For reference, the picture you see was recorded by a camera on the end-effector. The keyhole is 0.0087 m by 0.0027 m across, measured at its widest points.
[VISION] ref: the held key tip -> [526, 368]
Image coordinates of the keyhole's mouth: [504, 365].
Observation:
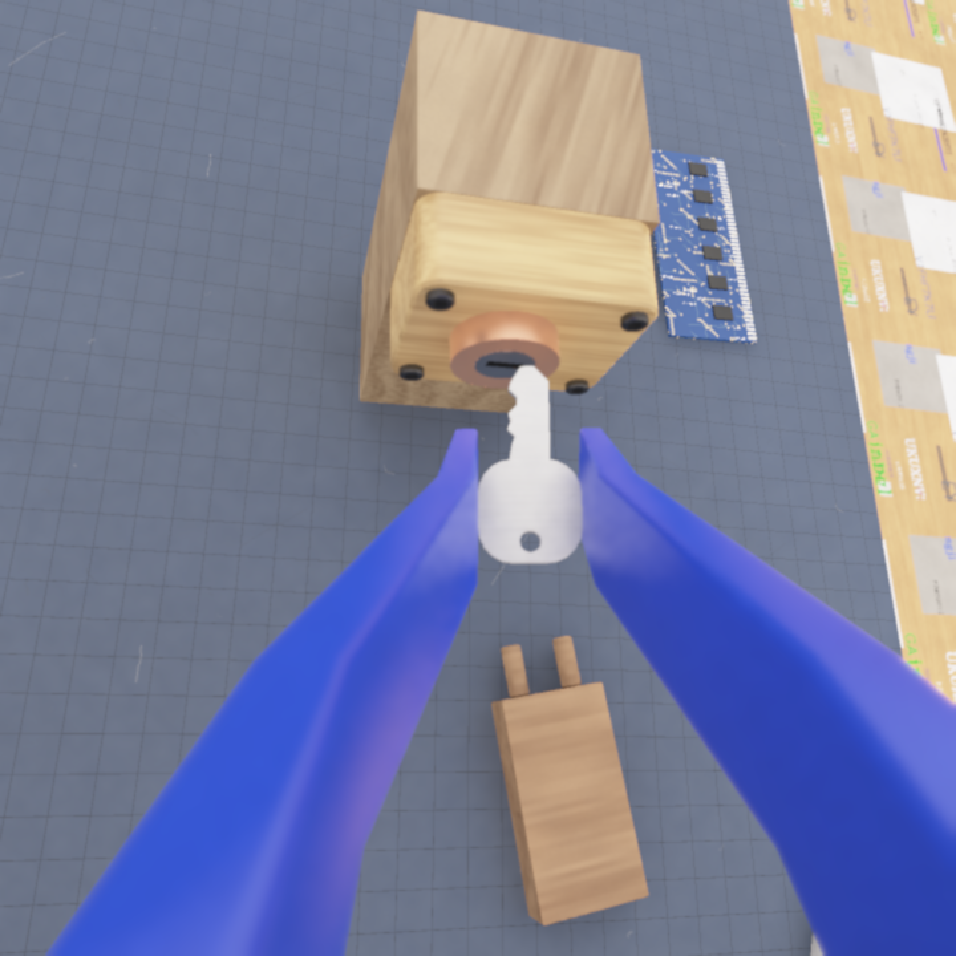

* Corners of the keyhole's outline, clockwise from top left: [488, 360], [524, 364], [521, 369], [485, 366]
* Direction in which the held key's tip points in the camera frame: [0.00, -0.98, 0.18]
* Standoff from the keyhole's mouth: 12 mm
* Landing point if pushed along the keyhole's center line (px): [524, 315]
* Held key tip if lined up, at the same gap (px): [506, 413]
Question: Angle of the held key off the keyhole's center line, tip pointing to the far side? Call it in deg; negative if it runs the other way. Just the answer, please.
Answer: -8
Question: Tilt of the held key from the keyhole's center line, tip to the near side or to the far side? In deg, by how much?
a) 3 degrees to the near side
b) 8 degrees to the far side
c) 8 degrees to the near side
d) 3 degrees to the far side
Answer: c
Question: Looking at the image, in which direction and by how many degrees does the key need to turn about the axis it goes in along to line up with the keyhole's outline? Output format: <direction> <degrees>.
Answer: clockwise 15
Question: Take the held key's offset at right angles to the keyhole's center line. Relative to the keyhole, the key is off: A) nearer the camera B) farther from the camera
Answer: A
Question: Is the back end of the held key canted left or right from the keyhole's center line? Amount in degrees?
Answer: Left, 2 degrees
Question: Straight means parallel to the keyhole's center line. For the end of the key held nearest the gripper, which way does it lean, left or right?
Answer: left
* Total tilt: 8 degrees
